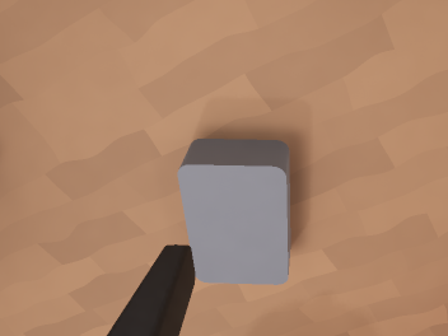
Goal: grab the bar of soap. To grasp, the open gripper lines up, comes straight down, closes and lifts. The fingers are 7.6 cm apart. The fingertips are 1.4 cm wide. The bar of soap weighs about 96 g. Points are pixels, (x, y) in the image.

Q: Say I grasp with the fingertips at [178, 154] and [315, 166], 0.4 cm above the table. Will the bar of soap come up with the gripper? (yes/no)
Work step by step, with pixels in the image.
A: Way in: clear.
The fingers overlap it by 2.1 cm from their tips.
Width at the pads: 5.5 cm
Once gripped, the pads press on it head-on.
Weight: about 96 g
Center of mass: [240, 214], 3.2 cm horizontally from the middle of where it's gripped
The pads can hold that.
Answer: yes
